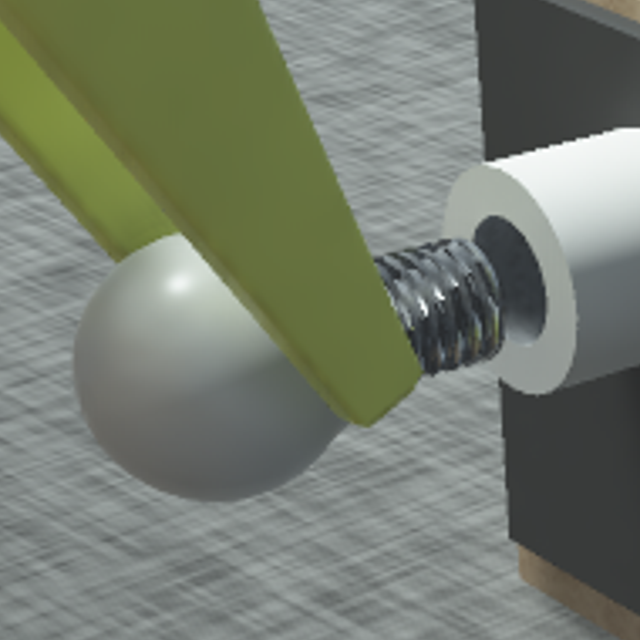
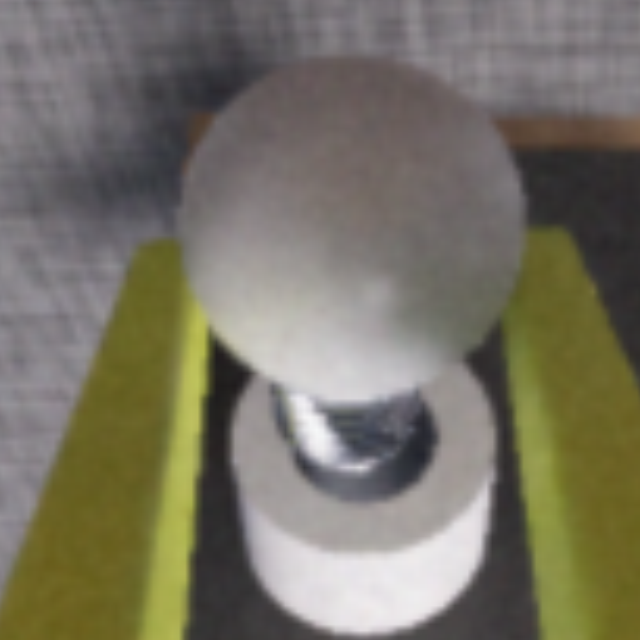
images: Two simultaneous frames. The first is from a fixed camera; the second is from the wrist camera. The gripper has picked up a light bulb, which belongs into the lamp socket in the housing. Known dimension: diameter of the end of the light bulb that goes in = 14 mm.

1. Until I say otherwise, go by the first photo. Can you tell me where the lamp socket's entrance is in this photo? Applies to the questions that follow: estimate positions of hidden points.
(508, 281)

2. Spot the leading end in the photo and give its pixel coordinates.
(475, 297)

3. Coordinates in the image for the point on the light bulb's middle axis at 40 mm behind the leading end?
(130, 388)

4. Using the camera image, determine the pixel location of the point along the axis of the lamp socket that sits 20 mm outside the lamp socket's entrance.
(348, 326)

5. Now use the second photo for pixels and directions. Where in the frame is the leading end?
(344, 410)

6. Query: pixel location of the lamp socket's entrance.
(363, 437)

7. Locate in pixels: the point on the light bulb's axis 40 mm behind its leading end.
(354, 156)

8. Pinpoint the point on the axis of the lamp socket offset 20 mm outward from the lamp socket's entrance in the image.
(361, 330)

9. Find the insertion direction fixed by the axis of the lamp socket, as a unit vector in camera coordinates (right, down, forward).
[0.07, 0.66, 0.75]

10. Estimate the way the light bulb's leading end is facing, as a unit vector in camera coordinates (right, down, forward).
[0.03, 0.66, 0.75]

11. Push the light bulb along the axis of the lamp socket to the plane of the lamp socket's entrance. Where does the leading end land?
(345, 436)

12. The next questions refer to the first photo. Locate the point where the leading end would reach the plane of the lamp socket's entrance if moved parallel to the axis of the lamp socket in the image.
(517, 285)

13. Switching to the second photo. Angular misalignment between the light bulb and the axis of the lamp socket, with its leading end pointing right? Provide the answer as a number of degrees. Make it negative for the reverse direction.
-2
